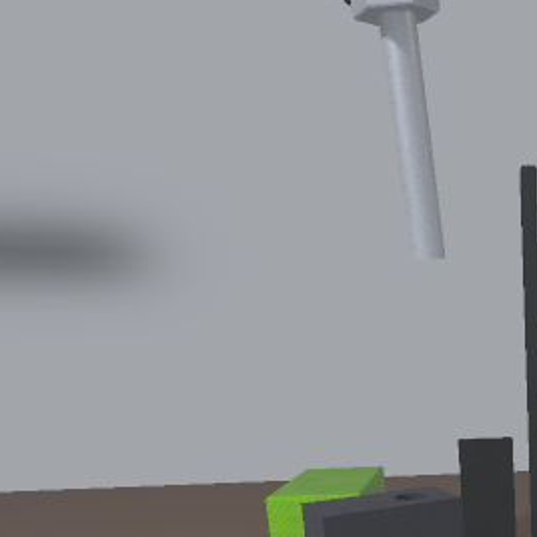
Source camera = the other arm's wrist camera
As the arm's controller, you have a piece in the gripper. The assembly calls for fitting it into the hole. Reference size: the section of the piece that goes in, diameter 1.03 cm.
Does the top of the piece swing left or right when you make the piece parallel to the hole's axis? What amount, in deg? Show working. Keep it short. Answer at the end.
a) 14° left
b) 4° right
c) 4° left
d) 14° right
Tip at [428, 259]
50 mm back along its center line: [403, 66]
If it were straight, that would be at [416, 71]
The difference has a component of 12.8 px left
At about 3.57 px/mm, that's 12.8 / 3.57 = 3.6 mm
Its top leans asin(3.6 / 50) = 4° that way, so its tip points right
Answer: b
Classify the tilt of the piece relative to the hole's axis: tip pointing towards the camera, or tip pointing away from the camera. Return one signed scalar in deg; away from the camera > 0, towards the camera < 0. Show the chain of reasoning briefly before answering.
If it were straight, the piece would be seen about 96° from end-on
It's seen about 89° from end-on
Its top leans 96 - 89 = 7° towards the camera, so its tip points away from the camera
Answer: 7
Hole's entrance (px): [411, 496]
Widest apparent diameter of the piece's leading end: 34 px
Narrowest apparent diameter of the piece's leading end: 1 px
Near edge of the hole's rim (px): [411, 500]
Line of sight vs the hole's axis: 79°
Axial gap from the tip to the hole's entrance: 71.3 mm
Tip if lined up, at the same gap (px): [392, 256]
